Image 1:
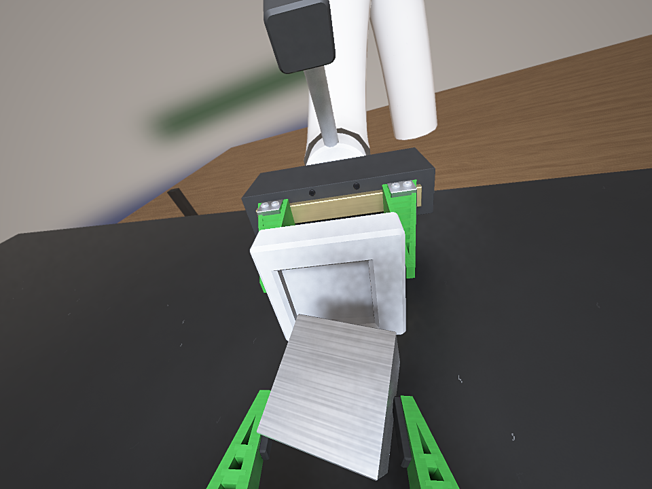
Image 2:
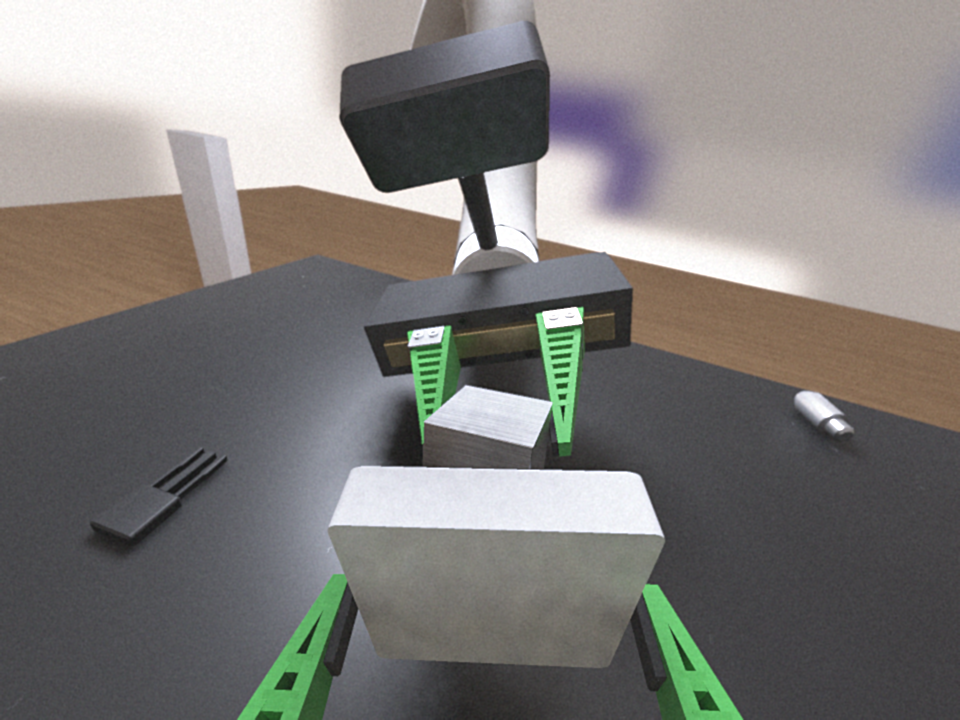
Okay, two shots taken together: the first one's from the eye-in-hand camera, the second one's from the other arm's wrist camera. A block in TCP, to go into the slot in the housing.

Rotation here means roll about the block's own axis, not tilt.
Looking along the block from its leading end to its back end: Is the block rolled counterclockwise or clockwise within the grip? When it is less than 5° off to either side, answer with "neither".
clockwise
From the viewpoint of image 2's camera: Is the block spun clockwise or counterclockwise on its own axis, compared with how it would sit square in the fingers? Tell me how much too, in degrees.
13° clockwise
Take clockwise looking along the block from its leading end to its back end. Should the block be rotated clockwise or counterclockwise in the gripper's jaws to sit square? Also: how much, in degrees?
13° counterclockwise
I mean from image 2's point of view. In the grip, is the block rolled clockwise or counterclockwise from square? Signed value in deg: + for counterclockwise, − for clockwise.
-13
